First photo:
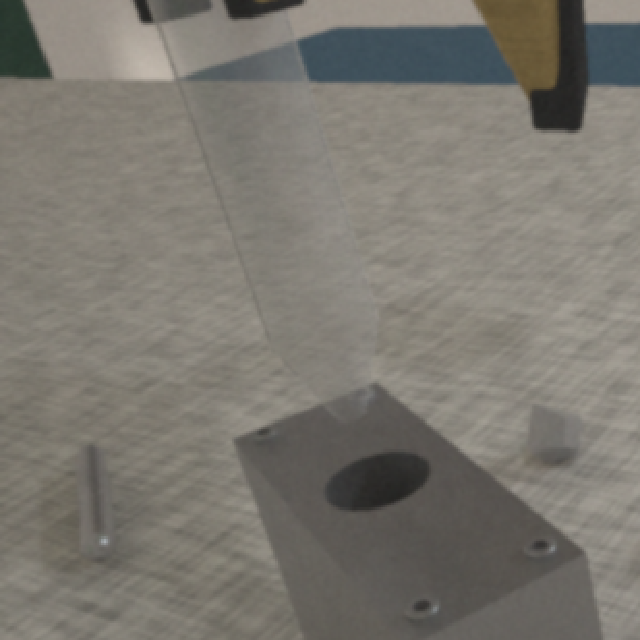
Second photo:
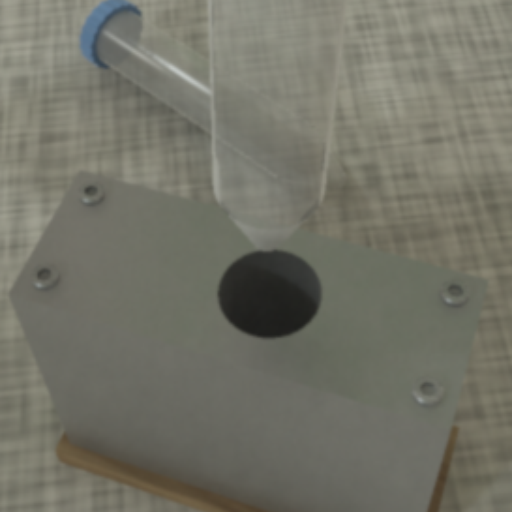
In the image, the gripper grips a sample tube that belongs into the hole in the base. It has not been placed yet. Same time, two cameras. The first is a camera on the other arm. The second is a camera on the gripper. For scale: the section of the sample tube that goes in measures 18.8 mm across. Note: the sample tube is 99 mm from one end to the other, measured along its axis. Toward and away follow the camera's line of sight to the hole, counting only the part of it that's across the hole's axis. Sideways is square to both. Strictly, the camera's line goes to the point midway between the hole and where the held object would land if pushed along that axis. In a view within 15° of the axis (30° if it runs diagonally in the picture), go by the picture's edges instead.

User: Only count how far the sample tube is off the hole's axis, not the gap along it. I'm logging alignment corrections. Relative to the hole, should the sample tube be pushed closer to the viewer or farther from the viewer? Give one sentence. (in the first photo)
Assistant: It should be pushed farther from the viewer.

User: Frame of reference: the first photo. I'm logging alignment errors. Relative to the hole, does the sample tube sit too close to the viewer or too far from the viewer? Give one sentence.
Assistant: It sits too close to the viewer.

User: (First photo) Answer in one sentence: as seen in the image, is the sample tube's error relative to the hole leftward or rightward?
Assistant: Its error is leftward.

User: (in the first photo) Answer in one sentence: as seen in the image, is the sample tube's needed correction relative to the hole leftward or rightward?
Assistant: Its needed correction is rightward.

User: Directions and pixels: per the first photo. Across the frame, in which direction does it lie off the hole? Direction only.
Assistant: left

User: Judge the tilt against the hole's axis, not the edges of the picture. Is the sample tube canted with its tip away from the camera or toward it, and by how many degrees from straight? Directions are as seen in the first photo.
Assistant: Tip toward the camera, 2°

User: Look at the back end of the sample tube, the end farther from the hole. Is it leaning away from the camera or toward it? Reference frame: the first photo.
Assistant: Away
